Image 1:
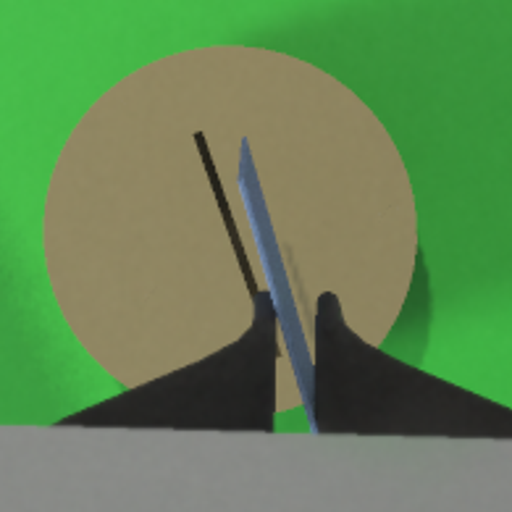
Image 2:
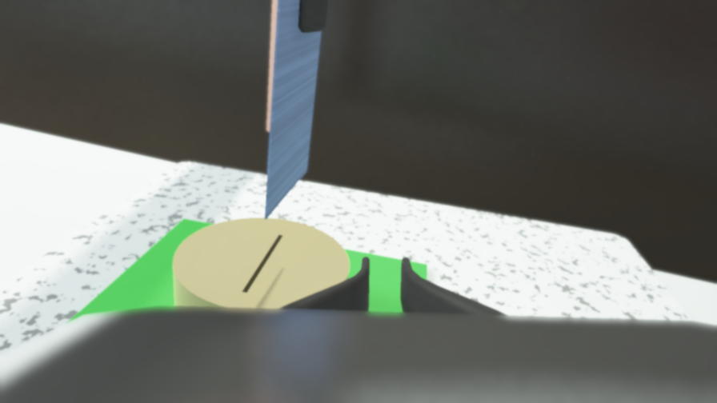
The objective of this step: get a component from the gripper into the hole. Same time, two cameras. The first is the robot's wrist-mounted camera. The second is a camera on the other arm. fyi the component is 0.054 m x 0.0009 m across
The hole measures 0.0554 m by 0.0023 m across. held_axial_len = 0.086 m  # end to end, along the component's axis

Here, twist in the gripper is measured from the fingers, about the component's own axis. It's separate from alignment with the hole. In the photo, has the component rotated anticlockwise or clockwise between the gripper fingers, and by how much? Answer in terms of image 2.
It has rotated 17.5° anticlockwise between the fingers.
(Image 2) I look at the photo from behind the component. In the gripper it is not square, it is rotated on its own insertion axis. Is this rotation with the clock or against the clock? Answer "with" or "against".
against
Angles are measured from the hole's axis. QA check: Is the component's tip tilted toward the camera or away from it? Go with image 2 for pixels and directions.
The tip is tilted 2.4° away from the camera.
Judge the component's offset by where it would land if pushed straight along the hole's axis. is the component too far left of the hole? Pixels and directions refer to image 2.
no
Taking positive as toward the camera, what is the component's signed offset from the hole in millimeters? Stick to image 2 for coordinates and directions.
+6 mm
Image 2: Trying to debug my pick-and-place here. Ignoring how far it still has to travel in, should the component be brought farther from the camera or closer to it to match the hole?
Farther
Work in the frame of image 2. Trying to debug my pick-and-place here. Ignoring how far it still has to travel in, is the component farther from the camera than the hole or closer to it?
Closer
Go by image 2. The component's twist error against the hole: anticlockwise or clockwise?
The twist error is clockwise.
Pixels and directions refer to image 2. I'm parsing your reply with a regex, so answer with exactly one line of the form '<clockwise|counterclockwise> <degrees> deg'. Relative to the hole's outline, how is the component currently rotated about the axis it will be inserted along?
clockwise 3.2 deg
